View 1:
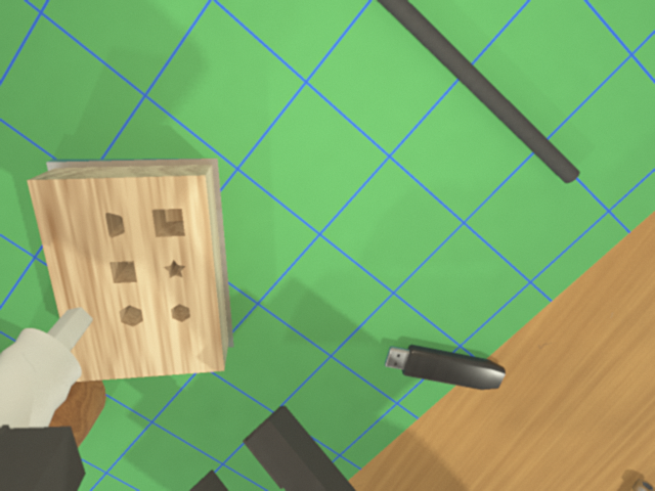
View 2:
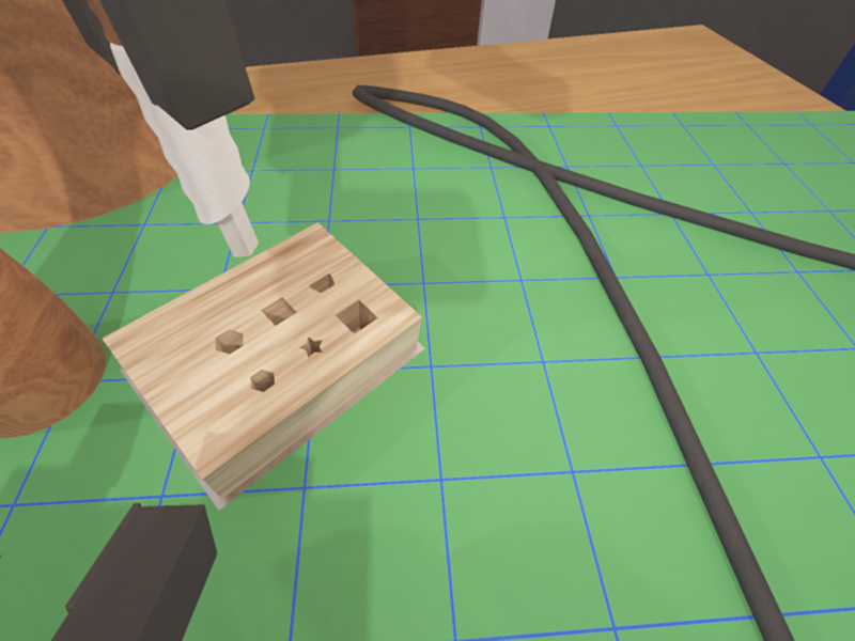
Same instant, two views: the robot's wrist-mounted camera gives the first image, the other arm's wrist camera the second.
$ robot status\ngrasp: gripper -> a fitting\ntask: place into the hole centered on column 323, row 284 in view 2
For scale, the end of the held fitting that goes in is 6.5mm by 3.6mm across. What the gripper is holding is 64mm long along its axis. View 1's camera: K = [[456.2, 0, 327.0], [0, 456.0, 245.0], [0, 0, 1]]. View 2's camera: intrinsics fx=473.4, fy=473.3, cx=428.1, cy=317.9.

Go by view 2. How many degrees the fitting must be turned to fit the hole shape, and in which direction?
31.6° clockwise

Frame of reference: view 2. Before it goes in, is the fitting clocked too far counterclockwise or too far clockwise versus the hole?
counterclockwise

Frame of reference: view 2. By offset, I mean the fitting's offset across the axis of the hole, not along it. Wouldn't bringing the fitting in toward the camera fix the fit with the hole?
No

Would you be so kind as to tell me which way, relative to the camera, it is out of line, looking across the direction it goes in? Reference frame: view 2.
Toward the camera

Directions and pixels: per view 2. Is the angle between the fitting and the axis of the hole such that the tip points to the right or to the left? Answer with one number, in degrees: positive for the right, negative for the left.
5.7

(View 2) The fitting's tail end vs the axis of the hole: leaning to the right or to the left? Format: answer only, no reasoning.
Left

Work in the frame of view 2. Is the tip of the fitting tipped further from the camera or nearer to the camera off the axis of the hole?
Nearer
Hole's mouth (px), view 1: [115, 224]
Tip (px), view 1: [81, 316]
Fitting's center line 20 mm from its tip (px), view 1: [38, 371]
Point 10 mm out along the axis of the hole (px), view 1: [103, 237]
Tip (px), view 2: [247, 248]
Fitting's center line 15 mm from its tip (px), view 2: [223, 195]
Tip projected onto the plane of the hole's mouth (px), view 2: [264, 305]
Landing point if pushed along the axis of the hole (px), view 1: [110, 278]
